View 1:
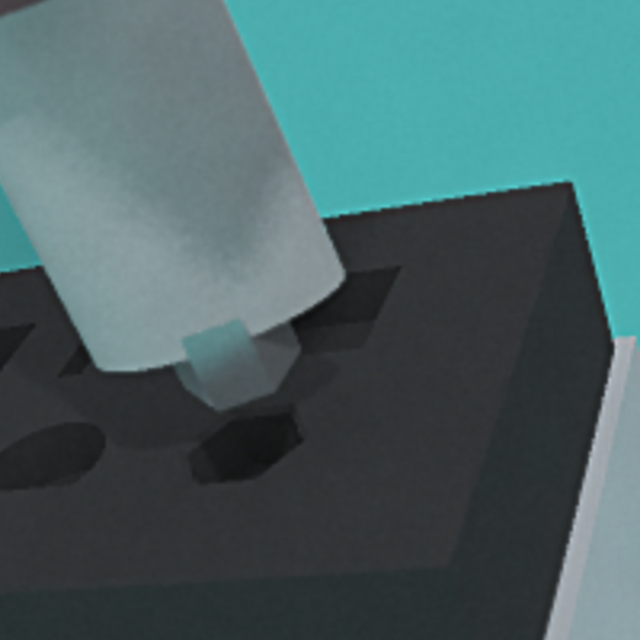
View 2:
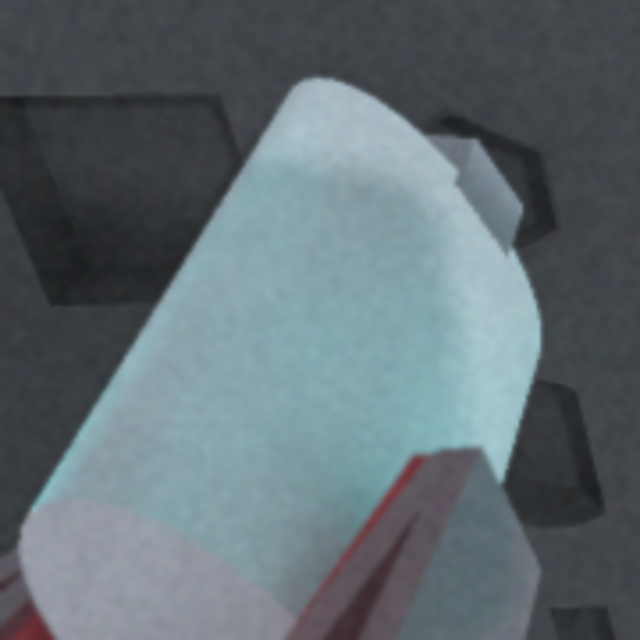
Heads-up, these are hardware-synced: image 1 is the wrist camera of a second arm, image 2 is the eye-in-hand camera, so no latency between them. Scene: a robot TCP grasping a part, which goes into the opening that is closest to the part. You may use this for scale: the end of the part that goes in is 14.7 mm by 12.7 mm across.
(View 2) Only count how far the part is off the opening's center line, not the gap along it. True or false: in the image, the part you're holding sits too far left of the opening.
False

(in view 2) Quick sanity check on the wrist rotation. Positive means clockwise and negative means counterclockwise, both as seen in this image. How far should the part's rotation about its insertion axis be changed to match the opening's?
20°

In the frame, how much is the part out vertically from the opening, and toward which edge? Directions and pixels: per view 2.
4.7 mm, toward the top edge

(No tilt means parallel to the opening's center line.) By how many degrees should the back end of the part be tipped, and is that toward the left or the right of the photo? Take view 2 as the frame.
7°, toward the left.

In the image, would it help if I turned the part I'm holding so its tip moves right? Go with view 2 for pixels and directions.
Yes

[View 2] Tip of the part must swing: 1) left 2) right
2
